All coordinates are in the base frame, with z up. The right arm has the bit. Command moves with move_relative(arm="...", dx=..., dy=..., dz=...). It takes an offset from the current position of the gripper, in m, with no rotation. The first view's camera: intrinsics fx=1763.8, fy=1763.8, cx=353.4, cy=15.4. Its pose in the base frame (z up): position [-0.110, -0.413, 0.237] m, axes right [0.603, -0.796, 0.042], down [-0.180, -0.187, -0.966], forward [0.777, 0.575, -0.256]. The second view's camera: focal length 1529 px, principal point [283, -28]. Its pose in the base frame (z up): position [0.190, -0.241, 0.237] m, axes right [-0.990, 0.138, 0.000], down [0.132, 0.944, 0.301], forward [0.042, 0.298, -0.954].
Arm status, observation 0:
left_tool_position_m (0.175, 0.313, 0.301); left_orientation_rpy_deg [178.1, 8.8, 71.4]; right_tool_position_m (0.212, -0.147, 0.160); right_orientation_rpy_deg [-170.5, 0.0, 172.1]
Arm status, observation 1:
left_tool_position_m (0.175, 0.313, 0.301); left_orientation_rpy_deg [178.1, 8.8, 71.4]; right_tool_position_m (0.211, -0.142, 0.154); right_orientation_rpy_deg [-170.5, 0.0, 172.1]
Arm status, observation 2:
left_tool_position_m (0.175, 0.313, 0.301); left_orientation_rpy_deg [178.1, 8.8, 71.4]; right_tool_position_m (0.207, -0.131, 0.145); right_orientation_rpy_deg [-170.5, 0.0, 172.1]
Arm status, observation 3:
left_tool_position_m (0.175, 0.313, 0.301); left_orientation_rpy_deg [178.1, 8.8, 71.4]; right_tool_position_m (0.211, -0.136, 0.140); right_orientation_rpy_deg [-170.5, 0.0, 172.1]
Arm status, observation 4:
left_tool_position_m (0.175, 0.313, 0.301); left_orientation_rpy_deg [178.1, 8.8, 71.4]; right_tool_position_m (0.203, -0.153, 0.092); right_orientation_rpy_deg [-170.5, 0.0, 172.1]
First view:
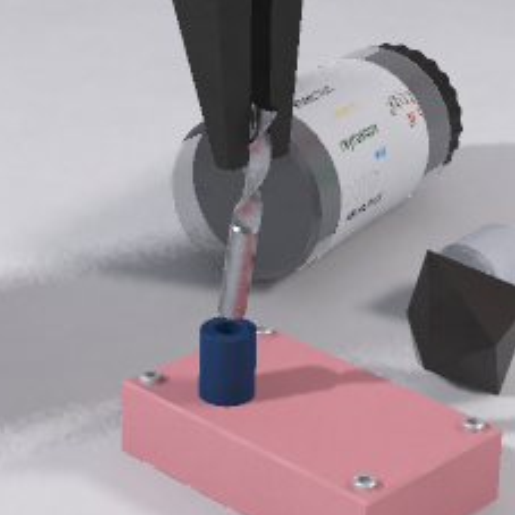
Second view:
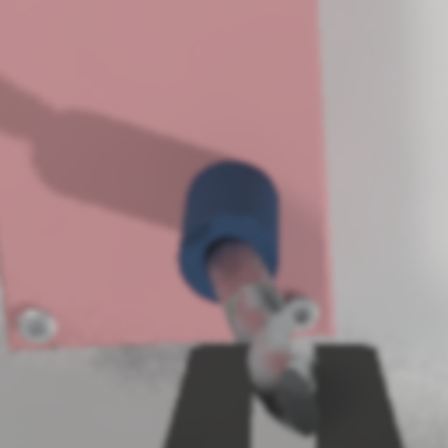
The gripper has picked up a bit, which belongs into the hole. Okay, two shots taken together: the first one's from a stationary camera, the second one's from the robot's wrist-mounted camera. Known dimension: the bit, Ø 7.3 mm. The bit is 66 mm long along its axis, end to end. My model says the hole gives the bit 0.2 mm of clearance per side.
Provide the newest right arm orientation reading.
[-170.5, 0.0, 172.1]

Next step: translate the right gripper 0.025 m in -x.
move_relative(arm="right", dx=-0.025, dy=0.000, dz=0.000)
